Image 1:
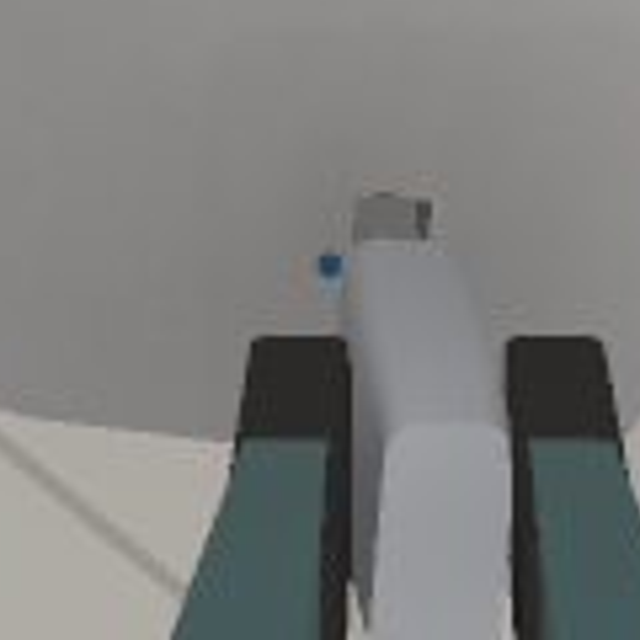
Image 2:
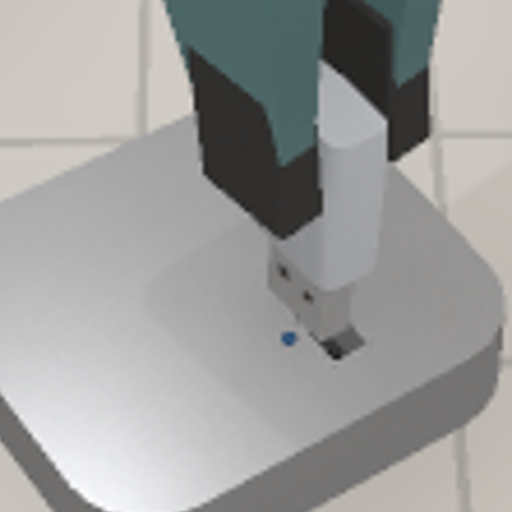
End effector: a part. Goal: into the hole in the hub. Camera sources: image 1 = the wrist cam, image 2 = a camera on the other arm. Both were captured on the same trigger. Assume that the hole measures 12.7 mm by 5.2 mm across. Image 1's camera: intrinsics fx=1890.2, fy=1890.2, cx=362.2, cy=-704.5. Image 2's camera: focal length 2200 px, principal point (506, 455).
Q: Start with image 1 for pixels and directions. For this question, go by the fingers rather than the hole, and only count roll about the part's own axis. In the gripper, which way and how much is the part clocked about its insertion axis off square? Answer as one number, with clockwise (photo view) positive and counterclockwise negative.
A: 6°
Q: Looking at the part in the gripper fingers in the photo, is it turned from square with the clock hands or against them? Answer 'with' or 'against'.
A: with
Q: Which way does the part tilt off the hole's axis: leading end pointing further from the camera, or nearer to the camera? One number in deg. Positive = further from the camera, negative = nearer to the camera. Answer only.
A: -1
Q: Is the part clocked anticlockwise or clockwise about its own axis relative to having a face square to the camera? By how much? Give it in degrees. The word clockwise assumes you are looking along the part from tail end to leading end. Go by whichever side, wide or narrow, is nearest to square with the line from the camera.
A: Clockwise, 19 degrees
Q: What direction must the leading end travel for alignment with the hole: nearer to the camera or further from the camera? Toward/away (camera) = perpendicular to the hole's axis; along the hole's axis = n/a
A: Further
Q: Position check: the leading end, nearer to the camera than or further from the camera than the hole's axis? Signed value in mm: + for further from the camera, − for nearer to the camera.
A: -1.6
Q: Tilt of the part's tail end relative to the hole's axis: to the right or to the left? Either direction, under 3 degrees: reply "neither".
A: Right
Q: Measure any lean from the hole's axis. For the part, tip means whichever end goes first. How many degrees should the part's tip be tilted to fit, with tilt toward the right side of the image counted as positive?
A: 5°
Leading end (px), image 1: (376, 268)
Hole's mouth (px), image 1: (392, 272)
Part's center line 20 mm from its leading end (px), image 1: (409, 407)
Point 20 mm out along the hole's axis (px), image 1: (402, 407)
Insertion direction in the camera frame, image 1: [-0.02, 0.02, 1.00]
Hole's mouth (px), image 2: (323, 321)
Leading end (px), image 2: (307, 308)
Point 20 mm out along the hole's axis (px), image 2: (322, 218)
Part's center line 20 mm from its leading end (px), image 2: (316, 196)
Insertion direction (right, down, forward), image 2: [-0.06, 0.59, 0.81]
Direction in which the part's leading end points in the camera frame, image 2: [-0.13, 0.63, 0.77]
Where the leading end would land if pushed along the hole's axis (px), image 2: (307, 320)
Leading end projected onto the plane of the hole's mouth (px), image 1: (375, 253)
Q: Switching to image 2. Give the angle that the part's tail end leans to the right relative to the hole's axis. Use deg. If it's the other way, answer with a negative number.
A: +4
